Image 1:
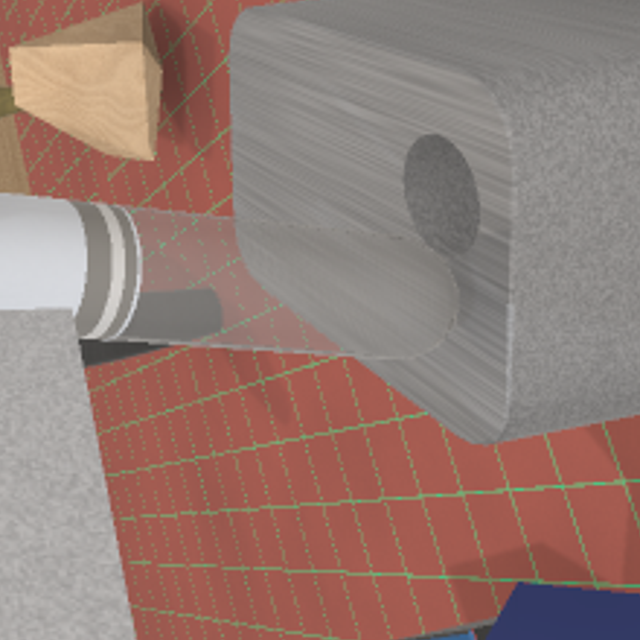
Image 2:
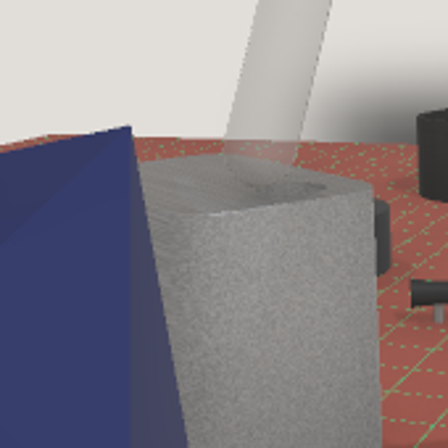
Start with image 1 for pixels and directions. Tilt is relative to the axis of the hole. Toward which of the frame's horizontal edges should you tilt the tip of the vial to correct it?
Toward the top edge

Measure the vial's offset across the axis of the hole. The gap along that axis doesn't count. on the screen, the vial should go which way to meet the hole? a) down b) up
b

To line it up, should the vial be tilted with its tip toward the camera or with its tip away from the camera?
Tilt it 10° with its tip toward the camera.
